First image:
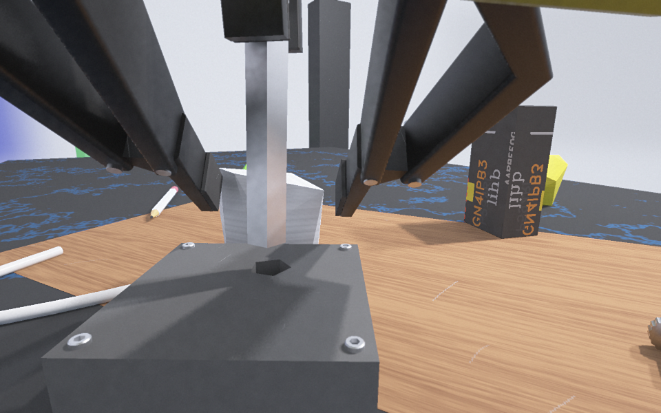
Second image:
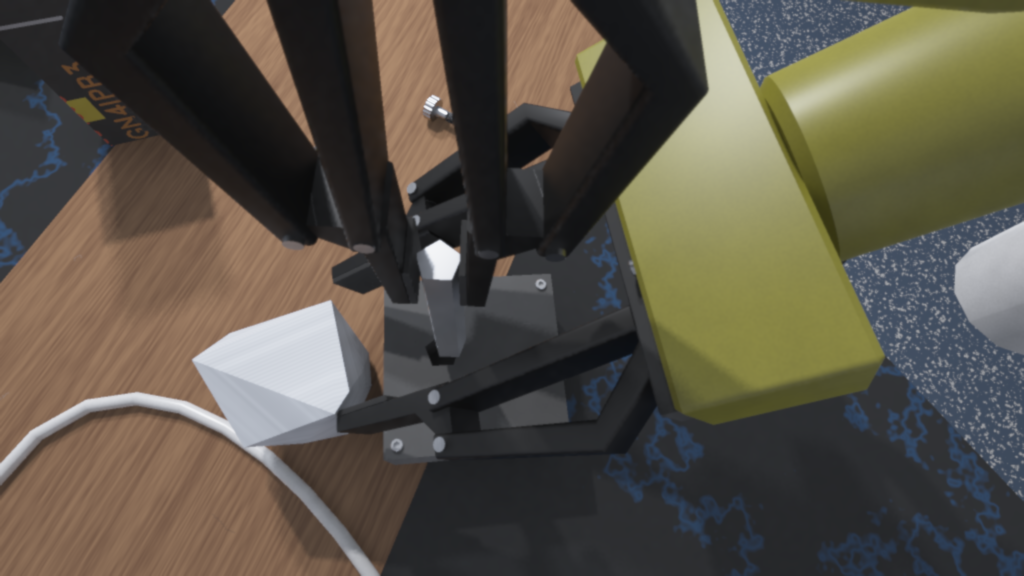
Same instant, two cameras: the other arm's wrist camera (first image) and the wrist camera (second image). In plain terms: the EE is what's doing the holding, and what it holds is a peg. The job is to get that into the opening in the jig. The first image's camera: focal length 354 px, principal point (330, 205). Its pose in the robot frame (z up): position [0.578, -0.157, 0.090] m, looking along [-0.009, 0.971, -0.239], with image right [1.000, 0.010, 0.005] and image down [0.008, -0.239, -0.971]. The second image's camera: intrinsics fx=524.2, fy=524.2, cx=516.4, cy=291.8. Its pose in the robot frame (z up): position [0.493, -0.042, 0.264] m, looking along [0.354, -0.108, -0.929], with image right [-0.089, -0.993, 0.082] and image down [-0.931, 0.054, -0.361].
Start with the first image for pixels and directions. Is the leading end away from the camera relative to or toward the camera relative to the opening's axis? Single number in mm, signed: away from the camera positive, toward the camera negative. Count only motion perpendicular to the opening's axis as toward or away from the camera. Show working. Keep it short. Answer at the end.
The first image: leading end at (266, 241), opening at (270, 267)
The second image: leading end at (450, 343), opening at (442, 351)
Let g be the gap along the axis, d the offset away from the first image's camera, and s the offset to the right in the first image
s ≈ -0.9 mm
In the first image it looks 9.3 mm out along the axis: 0.92 g + 0.4 d = 9.3
In the second image it looks 3.7 mm across the axis (right is positive): -1.0 d - 0.05 s = 3.7
Solving: g = 11.7 mm, d = -3.7 mm
Answer: -3.7

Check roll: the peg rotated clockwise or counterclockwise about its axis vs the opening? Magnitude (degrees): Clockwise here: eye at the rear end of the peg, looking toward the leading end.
clockwise, 6°

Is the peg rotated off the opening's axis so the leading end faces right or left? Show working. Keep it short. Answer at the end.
Leading end at (266, 241)
50 mm back along its center line: (266, 95)
If it were straight, that would be at (260, 95)
The difference has a component of 5.8 px right
At about 3.13 px/mm, that's 5.8 / 3.13 = 1.9 mm
Its rear end leans asin(1.9 / 50) = 2° that way, so its leading end points left
Answer: left

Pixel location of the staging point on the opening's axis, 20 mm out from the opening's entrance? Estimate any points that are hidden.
(268, 216)

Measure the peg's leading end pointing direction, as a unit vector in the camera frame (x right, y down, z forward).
[-0.04, 0.97, 0.23]

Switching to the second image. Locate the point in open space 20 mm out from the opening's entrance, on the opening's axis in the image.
(440, 338)

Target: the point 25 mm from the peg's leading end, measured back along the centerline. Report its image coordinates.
(447, 323)

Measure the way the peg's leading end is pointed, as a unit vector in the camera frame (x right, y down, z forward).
[-0.07, 0.39, 0.92]

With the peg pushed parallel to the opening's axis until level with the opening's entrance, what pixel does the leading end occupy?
(451, 350)

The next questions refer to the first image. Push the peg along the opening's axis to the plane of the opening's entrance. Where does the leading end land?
(267, 271)

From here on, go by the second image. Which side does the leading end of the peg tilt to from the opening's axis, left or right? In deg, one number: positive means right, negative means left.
0

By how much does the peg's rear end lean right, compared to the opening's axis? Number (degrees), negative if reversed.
0
